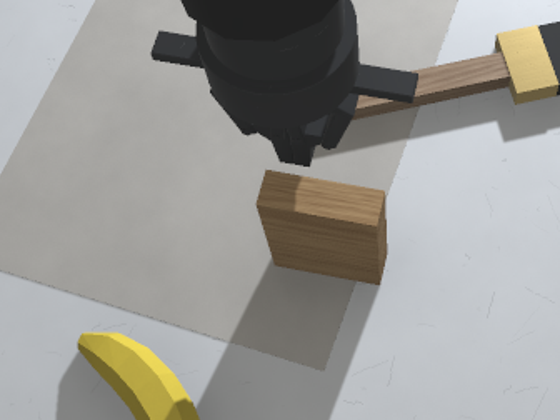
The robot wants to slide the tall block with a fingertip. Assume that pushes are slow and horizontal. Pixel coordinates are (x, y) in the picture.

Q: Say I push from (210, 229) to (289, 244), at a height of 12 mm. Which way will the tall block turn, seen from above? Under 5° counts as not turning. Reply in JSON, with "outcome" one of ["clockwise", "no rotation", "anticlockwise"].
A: {"outcome": "no rotation"}
